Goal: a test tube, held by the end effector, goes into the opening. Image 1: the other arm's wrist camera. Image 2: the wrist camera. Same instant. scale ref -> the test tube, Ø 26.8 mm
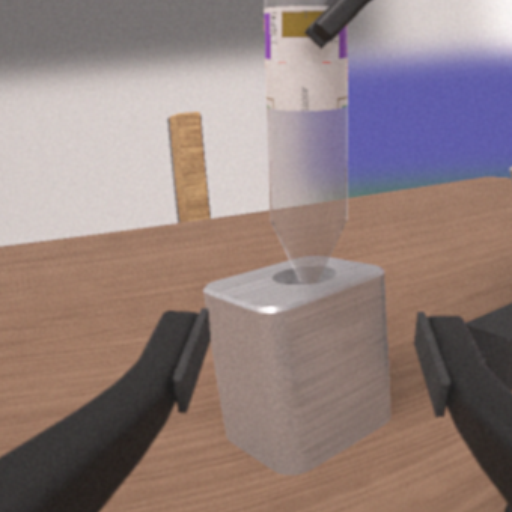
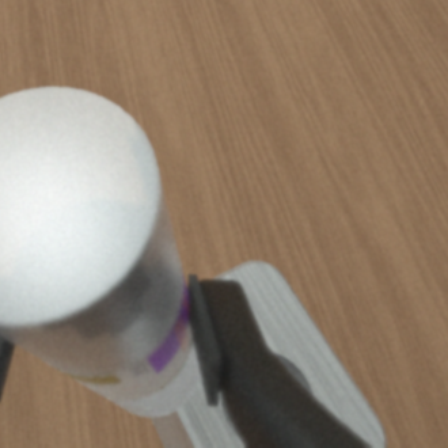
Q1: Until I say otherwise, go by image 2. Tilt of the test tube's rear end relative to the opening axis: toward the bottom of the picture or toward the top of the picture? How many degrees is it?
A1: down, 1°

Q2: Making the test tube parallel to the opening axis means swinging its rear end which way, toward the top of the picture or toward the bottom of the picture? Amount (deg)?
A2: up, 1°

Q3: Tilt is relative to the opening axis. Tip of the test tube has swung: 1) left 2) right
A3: 2

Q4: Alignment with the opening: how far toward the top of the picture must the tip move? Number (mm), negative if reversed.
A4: -6

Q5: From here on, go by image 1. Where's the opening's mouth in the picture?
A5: [304, 274]

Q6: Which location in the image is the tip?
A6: [309, 280]

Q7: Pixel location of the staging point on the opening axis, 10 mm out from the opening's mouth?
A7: [302, 252]

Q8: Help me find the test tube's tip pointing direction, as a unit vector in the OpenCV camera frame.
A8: [0.01, 0.97, 0.26]

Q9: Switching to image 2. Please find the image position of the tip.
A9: [160, 373]

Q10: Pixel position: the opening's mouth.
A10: [267, 400]

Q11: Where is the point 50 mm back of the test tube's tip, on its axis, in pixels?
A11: [136, 339]

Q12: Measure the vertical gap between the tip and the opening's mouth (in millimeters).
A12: 7 mm

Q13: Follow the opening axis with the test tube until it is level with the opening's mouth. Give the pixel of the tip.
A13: [158, 377]

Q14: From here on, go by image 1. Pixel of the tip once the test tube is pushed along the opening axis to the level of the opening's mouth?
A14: [311, 298]
